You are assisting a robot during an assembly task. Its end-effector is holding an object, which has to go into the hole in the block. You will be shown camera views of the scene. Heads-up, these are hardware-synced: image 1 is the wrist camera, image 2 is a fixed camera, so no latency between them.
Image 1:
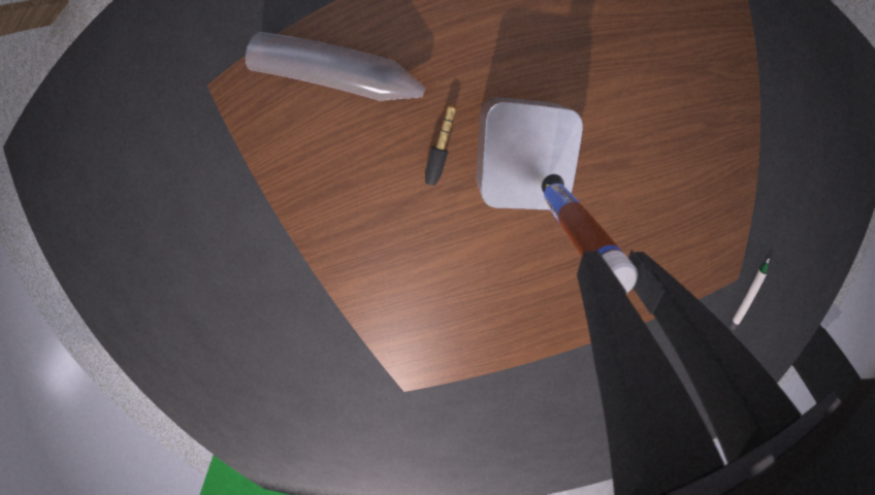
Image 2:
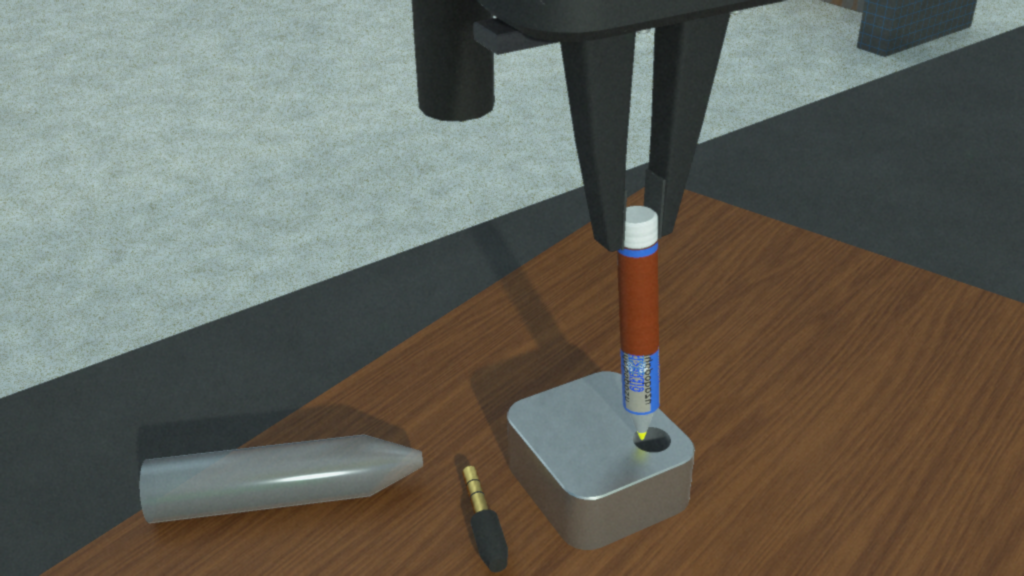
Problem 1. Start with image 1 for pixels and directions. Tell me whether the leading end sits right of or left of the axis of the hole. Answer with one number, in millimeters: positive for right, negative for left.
-4.6
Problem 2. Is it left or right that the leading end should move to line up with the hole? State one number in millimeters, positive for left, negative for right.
-4.6
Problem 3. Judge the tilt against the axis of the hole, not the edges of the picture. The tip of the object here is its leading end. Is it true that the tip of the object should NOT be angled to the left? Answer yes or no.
no
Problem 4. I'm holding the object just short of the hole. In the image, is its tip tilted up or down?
Down
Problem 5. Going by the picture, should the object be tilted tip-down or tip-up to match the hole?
tip-up
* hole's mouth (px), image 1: (553, 185)
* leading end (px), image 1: (547, 185)
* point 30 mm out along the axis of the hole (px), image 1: (570, 205)
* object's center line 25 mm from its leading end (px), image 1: (559, 199)
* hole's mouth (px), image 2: (651, 439)
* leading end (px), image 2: (642, 438)
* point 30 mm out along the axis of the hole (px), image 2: (656, 382)
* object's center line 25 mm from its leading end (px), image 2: (640, 390)
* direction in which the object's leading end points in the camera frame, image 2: [0.09, 0.84, 0.53]
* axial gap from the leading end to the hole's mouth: 2.3 mm
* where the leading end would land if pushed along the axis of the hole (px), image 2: (641, 442)
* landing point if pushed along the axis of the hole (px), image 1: (546, 184)
